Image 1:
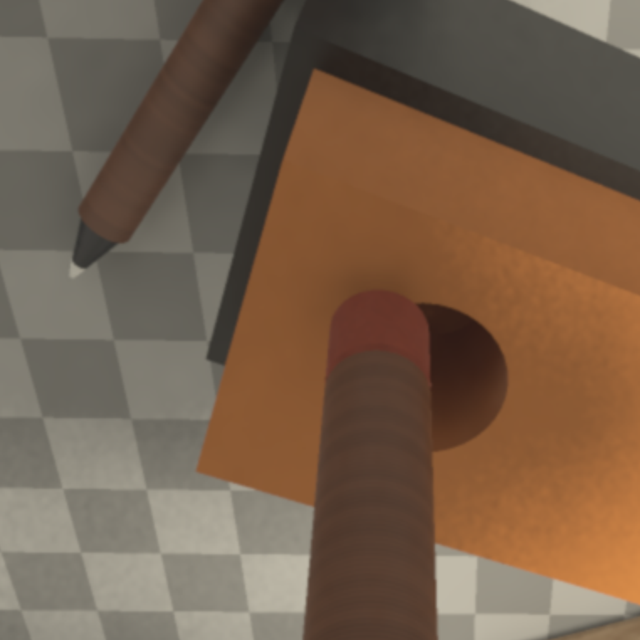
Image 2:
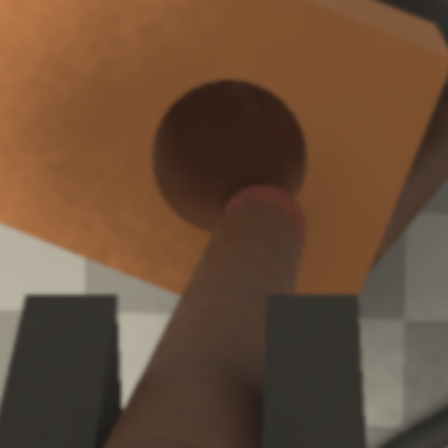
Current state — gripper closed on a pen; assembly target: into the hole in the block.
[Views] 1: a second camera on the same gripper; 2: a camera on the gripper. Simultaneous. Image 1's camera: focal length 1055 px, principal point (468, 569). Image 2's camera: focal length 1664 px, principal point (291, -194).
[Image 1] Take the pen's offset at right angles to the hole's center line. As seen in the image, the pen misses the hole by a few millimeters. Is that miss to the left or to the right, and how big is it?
To the left, 4.3 mm
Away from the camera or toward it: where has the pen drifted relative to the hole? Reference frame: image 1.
Toward it
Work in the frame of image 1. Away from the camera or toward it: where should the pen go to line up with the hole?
Away from it
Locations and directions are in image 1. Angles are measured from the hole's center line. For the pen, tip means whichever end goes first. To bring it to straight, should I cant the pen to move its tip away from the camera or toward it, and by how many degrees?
Tip away from the camera, 5°
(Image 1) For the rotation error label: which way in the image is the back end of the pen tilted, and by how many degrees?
Right, 2°
